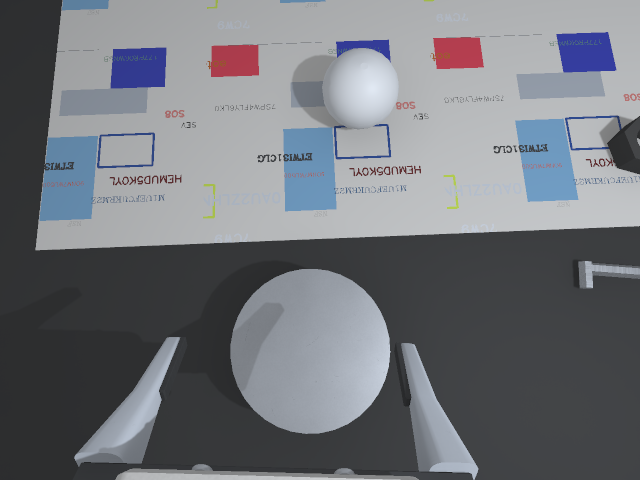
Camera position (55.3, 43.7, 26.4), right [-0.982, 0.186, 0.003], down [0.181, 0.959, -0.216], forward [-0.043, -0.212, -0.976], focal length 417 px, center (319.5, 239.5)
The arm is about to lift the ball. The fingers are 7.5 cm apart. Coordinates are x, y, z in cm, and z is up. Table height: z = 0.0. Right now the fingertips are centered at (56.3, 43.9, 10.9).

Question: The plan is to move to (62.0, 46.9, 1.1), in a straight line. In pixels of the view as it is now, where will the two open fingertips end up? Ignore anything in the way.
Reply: (148, 408) and (279, 412)

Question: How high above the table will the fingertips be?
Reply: 1.1 cm

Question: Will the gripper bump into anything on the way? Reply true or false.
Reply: true

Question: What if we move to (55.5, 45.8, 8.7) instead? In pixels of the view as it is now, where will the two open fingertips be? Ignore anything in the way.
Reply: (230, 381) and (416, 386)

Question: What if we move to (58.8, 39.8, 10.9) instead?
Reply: (108, 242) and (305, 247)

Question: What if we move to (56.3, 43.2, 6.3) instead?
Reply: (215, 322) and (374, 326)

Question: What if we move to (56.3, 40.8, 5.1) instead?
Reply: (214, 277) and (360, 280)

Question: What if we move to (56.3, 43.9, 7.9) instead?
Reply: (208, 339) and (382, 344)

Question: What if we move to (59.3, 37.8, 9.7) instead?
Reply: (107, 205) and (286, 210)

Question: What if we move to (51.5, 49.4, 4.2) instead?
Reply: (339, 430) and (490, 434)

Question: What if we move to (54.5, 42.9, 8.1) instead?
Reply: (246, 307) and (418, 311)
